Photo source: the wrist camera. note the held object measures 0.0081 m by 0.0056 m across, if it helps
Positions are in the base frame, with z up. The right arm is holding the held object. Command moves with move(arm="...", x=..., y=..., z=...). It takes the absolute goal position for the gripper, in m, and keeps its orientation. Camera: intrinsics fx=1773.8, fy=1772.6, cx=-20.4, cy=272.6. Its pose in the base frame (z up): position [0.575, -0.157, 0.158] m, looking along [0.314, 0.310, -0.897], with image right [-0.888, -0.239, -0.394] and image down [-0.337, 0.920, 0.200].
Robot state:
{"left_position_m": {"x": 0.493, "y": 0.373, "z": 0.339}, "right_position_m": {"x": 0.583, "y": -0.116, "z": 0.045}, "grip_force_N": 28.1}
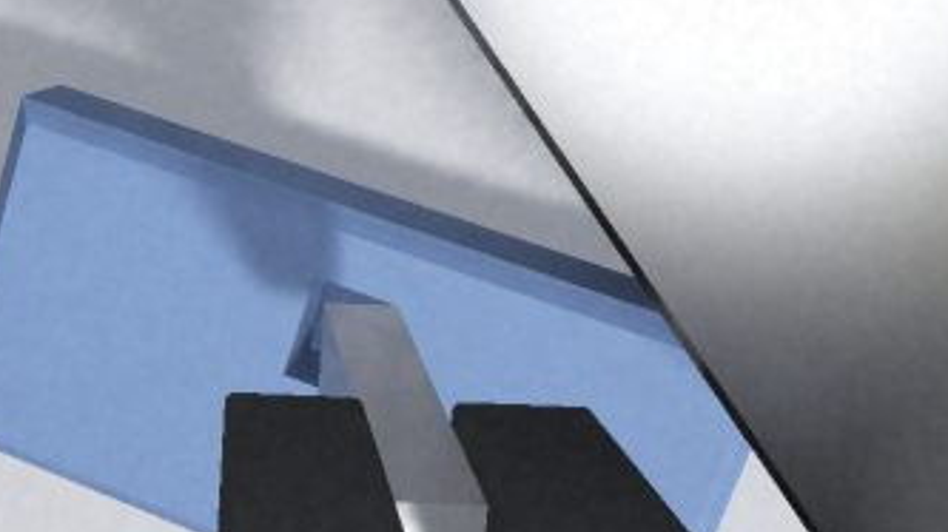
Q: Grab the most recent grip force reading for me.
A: 28.1 N
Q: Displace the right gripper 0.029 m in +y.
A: move(arm="right", x=0.583, y=-0.087, z=0.045)
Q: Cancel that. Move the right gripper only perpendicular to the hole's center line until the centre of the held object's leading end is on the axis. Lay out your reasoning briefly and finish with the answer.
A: Now at {"x": 0.583, "y": -0.116, "z": 0.045}
Move by {"x": 0.003, "y": 0.003, "z": 0.000}
x: 0.583 + 0.003 = 0.586
y: -0.116 + 0.003 = -0.113
z: 0.045 + 0.000 = 0.045
Answer: move(arm="right", x=0.586, y=-0.113, z=0.045)
